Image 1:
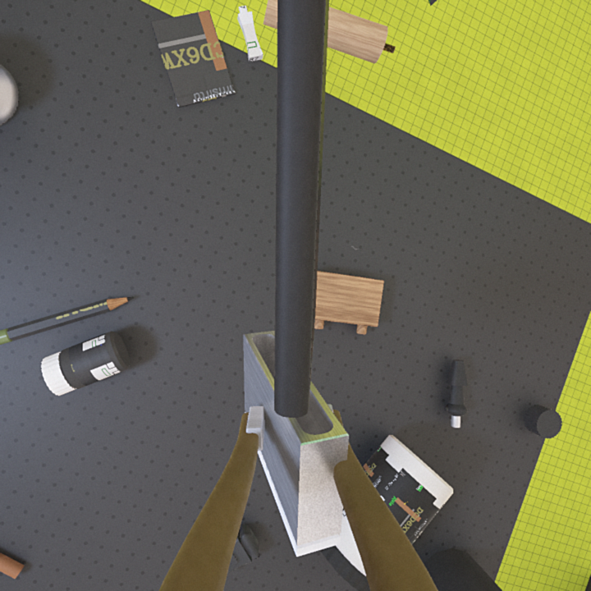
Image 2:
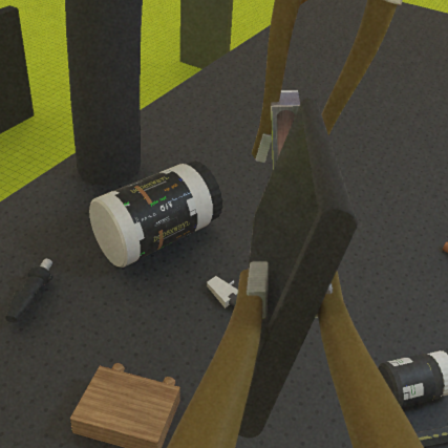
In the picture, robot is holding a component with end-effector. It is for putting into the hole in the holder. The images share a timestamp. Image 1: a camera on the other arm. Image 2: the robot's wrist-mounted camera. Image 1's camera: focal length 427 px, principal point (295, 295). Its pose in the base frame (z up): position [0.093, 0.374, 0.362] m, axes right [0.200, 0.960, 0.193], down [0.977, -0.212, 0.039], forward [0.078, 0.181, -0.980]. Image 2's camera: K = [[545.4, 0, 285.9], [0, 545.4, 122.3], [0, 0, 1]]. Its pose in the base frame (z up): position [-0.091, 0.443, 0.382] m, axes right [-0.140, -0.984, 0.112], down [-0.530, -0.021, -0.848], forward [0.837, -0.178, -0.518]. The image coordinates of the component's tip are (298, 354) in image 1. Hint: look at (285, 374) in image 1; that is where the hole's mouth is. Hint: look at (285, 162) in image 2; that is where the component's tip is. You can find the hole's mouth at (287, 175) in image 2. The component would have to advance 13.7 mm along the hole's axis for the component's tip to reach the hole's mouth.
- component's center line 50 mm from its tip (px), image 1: (303, 199)
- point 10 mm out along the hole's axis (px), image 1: (286, 349)
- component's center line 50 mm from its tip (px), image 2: (286, 199)
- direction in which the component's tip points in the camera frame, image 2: [-0.01, -0.23, 0.97]
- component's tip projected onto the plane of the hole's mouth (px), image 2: (285, 154)
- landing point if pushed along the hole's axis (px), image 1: (297, 390)
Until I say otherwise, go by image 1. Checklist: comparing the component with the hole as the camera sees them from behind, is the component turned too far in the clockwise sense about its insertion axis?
Yes
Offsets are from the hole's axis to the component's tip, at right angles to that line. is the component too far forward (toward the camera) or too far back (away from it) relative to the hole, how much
too far forward, 10.4 mm
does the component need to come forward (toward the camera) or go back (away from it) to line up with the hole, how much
back, 10.4 mm
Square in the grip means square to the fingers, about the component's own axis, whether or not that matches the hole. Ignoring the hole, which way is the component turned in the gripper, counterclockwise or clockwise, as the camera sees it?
It's turned clockwise in the gripper.
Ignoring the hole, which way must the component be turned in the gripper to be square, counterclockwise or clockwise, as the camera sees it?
It must be turned counterclockwise in the gripper.
